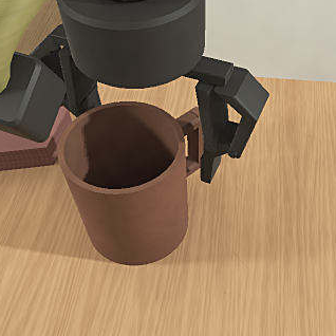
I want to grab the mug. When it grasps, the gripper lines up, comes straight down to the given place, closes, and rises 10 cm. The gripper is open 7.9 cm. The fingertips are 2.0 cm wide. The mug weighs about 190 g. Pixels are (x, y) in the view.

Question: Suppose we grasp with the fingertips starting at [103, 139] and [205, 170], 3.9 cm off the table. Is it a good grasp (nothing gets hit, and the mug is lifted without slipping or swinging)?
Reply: Yes
